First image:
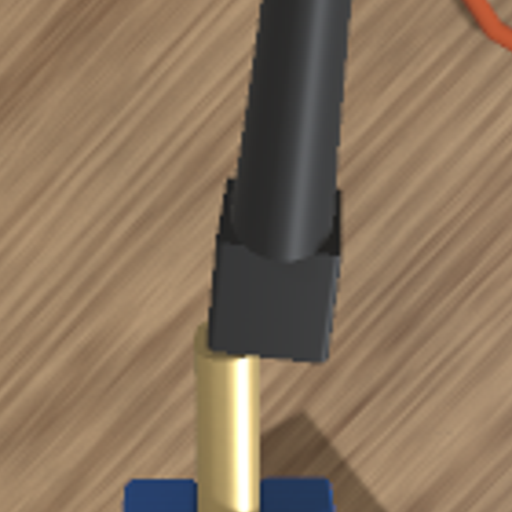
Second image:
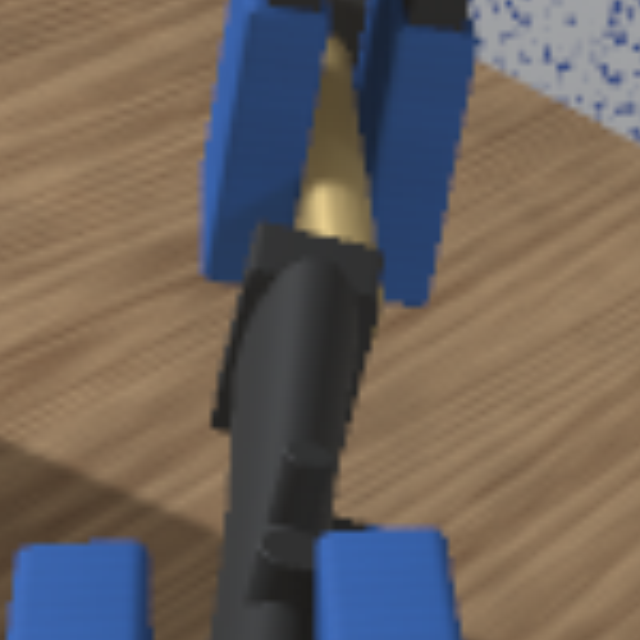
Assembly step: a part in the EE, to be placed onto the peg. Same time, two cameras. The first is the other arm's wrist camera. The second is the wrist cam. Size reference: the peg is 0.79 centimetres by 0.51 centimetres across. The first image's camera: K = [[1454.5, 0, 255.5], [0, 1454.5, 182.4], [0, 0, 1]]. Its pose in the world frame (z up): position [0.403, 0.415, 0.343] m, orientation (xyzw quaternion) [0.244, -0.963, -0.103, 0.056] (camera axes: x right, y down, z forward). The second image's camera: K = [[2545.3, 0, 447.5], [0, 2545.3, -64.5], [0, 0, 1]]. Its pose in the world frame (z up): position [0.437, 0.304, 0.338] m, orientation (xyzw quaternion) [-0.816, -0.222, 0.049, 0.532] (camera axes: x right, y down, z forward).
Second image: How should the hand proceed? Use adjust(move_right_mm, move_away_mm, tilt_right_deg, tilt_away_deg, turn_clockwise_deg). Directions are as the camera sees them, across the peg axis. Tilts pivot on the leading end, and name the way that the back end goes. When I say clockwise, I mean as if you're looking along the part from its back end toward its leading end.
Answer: adjust(3.0, 1.7, 4, 6, -4)
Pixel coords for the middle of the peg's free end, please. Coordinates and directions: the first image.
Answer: [226, 338]
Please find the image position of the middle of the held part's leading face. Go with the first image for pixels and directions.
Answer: [269, 320]
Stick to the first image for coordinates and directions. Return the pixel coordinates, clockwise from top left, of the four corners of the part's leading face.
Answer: [217, 278], [328, 291], [327, 367], [204, 353]
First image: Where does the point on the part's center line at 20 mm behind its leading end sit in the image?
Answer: [297, 80]
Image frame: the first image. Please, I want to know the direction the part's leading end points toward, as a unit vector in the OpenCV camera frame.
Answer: [-0.10, 0.91, 0.41]
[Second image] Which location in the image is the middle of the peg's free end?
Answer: [344, 314]
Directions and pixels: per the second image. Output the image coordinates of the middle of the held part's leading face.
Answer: [301, 310]
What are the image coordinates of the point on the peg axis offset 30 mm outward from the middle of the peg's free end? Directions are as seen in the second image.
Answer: [372, 552]
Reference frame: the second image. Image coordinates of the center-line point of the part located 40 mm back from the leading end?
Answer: [270, 593]
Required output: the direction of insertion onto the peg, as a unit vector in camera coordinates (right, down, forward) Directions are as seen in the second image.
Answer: [-0.09, -0.34, 0.93]
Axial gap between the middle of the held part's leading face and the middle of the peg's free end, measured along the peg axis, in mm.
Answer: 1.9 mm
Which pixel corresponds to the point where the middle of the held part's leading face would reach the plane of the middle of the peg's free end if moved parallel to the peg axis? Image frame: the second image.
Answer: [300, 297]
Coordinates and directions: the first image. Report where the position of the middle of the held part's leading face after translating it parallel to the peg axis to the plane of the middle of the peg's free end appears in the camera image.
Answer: [269, 343]
